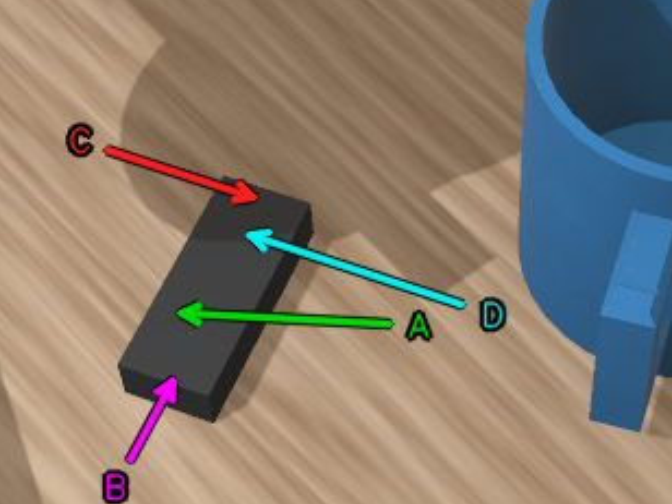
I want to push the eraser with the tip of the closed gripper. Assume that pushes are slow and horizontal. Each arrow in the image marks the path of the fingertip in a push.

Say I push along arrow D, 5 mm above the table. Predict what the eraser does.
It slides, and turns counterclockwise by about 35° (seen from above).
